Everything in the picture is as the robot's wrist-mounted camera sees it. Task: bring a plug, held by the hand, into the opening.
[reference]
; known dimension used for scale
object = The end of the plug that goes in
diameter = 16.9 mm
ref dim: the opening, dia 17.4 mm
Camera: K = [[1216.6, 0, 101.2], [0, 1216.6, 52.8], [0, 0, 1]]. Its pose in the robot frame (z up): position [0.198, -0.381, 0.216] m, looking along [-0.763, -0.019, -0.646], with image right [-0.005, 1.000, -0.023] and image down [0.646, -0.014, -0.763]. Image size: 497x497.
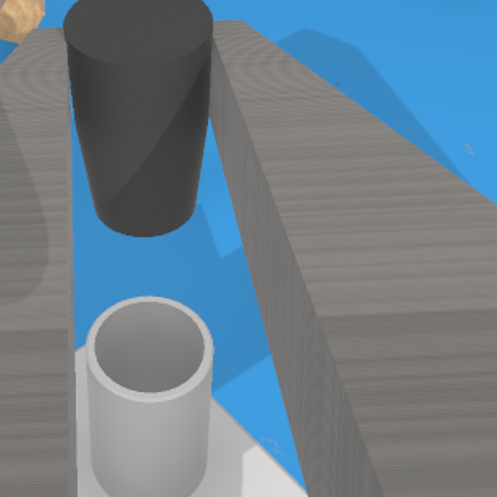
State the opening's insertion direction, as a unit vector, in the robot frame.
[0.00, 0.00, -1.00]

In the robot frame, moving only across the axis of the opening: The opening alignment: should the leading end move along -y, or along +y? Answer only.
+y

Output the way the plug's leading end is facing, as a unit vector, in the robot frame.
[0.09, 0.03, -1.00]

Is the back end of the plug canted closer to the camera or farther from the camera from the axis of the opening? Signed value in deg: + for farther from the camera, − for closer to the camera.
+5

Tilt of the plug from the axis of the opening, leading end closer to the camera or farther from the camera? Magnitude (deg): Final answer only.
5° closer

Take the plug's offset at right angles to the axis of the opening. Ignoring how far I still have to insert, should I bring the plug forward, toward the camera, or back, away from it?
I should bring it back.

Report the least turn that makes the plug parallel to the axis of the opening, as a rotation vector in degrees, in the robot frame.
[-2, 5, 0]
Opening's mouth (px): x=149, y=345
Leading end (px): x=144, y=201
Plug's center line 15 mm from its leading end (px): x=141, y=112
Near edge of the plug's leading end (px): x=144, y=237
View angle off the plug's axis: 48°
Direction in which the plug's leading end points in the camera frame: [0.05, 0.82, 0.57]
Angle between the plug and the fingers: 76°
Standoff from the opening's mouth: 40 mm
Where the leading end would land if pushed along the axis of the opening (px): x=144, y=379
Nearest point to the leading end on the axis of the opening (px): x=150, y=168
